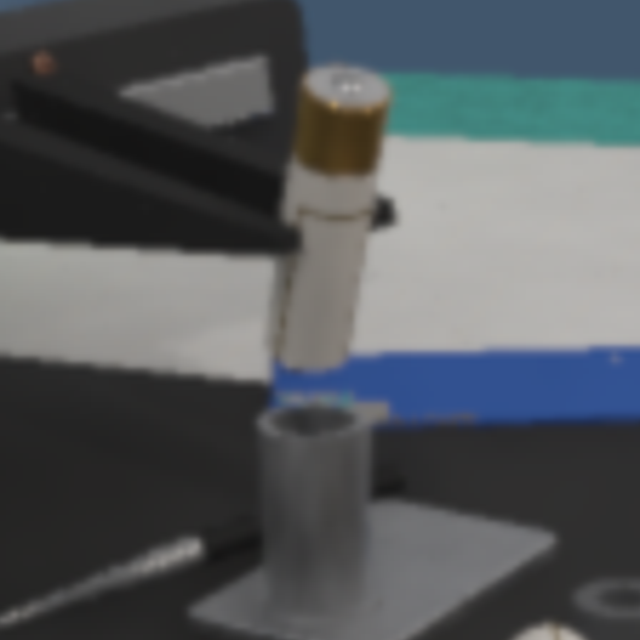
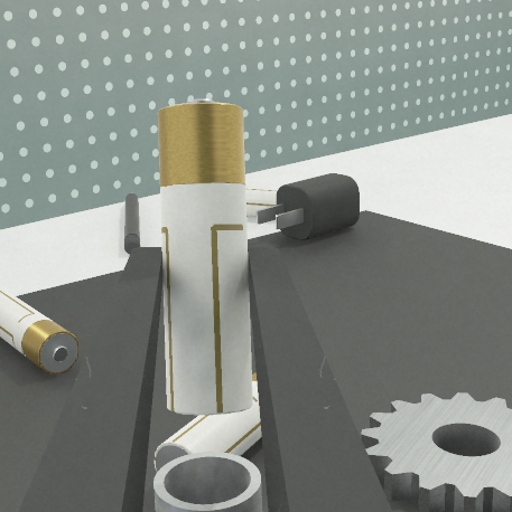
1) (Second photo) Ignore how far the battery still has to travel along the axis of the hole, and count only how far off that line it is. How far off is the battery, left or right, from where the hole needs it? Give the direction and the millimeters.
1.2 mm right
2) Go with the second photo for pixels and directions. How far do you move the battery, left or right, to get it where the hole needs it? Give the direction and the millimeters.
1.2 mm left
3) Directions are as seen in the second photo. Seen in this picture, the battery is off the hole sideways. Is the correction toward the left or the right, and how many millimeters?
Toward the left, 1.2 mm
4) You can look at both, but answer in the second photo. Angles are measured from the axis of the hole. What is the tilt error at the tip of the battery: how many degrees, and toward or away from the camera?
18° toward the camera
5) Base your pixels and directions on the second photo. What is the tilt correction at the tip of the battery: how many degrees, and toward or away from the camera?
18° away from the camera
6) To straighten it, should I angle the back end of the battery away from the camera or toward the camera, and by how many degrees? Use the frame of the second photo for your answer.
Toward the camera, 18 degrees
